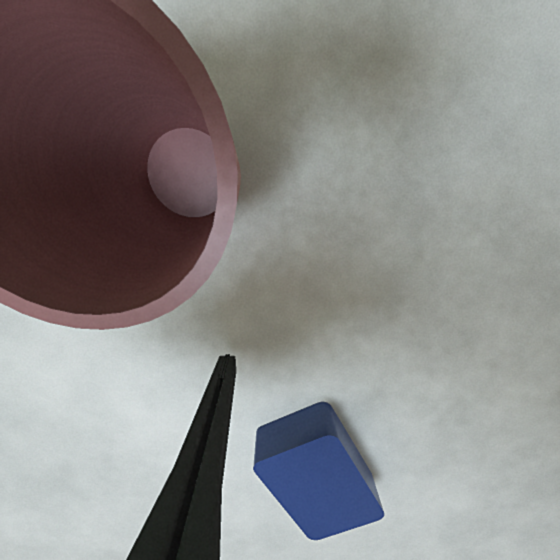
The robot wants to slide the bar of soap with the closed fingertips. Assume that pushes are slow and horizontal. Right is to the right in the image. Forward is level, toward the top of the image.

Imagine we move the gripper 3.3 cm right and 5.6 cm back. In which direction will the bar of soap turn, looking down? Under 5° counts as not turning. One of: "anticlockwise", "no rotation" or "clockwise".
no rotation

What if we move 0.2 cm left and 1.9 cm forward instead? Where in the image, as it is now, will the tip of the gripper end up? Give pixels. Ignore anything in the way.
[221, 329]
